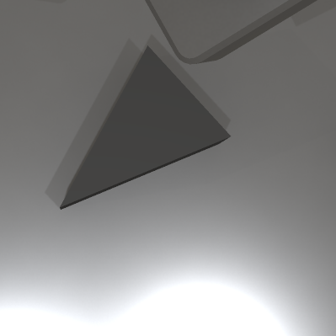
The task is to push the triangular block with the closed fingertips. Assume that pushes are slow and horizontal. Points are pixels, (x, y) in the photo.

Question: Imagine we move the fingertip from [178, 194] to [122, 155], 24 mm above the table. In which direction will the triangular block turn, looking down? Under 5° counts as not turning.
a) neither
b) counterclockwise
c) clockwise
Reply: c
